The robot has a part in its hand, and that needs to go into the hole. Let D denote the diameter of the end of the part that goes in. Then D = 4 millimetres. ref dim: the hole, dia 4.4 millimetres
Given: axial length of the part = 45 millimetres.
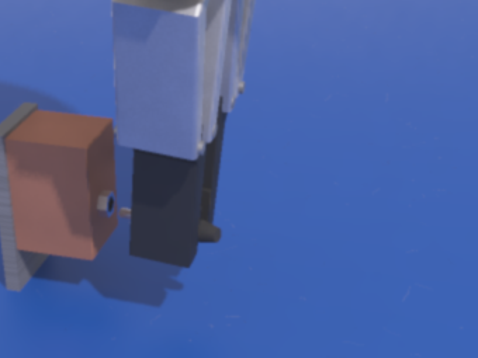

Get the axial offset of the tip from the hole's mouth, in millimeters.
4
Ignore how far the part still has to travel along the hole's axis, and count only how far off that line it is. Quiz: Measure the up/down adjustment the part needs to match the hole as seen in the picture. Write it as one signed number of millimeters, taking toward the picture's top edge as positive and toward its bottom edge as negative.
+3 mm
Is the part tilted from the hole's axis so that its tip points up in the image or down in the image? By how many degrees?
5° up
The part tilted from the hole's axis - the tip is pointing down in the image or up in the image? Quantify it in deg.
5° up
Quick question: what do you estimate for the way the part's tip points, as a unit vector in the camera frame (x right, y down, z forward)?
[-0.84, -0.24, 0.49]
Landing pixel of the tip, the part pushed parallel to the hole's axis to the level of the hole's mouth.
(111, 211)
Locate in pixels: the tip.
(121, 212)
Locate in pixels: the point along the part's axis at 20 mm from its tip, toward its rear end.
(163, 222)
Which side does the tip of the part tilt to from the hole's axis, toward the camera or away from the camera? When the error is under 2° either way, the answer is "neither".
away
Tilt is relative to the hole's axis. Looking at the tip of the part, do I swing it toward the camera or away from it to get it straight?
Toward
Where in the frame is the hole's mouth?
(110, 204)
